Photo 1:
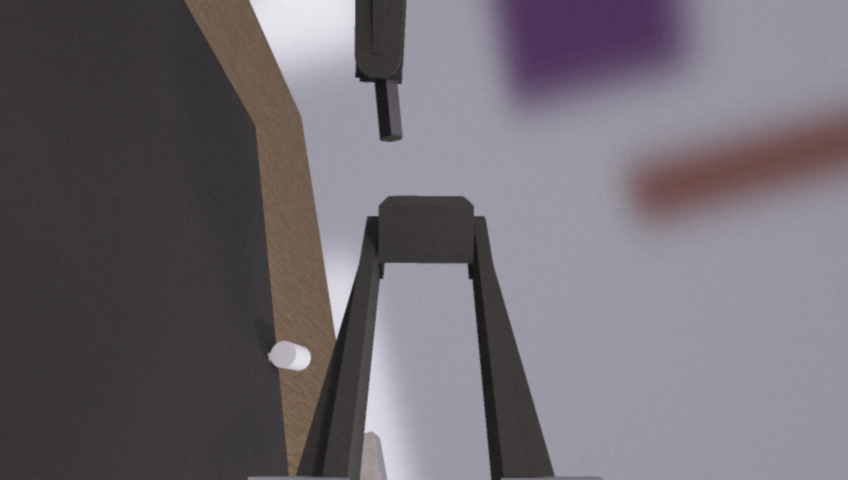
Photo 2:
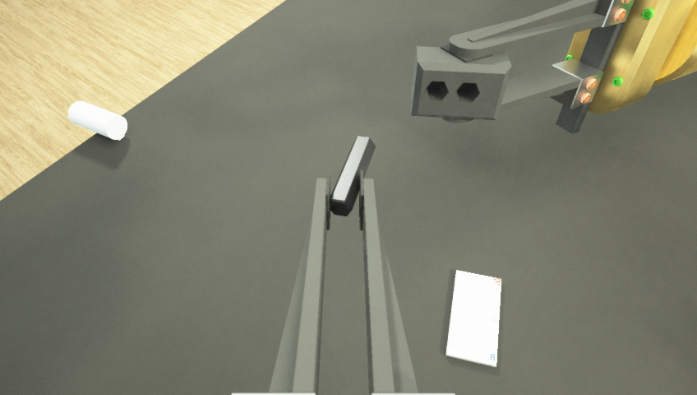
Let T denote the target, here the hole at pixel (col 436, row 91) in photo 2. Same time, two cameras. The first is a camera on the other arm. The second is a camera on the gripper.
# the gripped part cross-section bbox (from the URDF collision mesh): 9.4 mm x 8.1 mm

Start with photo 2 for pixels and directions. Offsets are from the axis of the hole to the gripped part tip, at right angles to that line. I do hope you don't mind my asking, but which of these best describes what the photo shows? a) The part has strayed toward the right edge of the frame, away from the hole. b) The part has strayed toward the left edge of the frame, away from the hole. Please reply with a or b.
b
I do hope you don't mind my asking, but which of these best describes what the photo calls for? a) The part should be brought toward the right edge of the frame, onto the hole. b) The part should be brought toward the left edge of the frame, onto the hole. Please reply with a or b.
a
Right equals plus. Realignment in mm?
28.7 mm
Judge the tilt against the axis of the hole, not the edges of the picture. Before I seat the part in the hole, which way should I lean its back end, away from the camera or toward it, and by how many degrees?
Toward the camera, by 5 degrees.
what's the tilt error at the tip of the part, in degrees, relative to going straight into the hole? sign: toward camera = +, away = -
+5°
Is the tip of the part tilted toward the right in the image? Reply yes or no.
yes
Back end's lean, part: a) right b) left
b
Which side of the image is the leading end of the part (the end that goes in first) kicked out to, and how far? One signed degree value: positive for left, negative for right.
-12°
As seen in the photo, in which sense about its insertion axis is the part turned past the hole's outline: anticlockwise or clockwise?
anticlockwise
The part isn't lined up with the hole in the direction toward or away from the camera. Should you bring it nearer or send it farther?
Nearer
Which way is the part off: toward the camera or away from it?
Away from the camera, 10.9 mm.
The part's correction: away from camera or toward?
Toward the camera.
